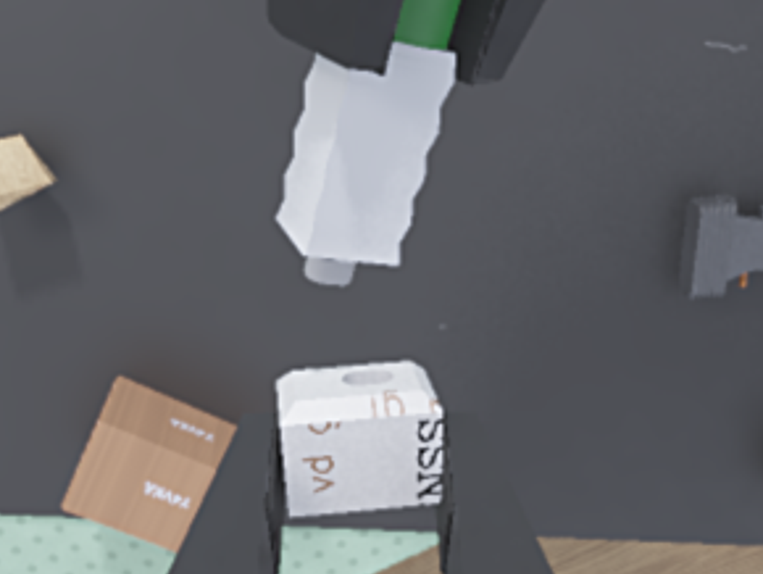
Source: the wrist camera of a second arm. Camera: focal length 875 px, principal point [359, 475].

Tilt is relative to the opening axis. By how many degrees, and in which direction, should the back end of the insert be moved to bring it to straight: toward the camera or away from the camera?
6°, away from the camera
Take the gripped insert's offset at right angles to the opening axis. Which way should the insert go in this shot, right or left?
It should go right.
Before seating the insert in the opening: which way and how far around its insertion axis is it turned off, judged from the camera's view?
counterclockwise 17°
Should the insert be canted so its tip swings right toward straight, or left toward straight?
Right
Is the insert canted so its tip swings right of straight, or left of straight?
Left
